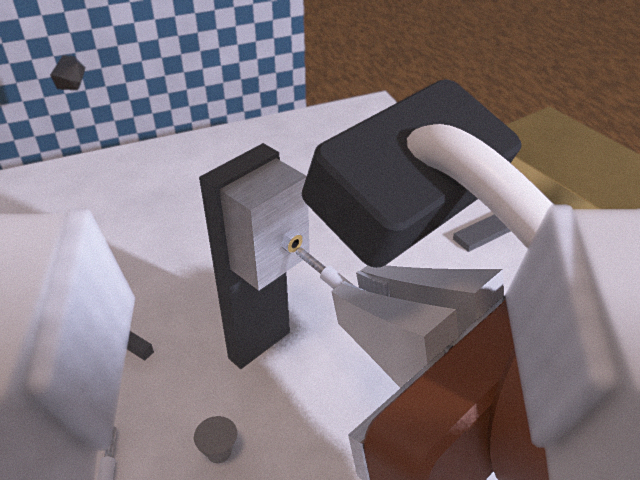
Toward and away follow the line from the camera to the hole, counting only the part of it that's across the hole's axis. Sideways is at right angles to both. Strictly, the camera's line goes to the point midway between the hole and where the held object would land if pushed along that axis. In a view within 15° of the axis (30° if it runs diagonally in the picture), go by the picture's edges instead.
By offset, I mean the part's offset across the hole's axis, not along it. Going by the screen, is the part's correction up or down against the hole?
The correction is up on the screen.
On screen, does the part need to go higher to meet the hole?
Yes
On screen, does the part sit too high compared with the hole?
No
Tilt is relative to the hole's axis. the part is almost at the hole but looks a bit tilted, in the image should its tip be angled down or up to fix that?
its tip should be angled down.
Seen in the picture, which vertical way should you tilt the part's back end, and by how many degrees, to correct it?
Up, 4°
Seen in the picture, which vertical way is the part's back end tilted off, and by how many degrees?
Down, 4°
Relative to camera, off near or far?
Far
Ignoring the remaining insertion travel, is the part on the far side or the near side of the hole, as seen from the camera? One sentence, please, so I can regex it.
It is on the far side.
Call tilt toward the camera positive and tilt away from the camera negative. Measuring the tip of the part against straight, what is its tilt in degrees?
+4°
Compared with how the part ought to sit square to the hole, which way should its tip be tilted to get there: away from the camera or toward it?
Away from the camera
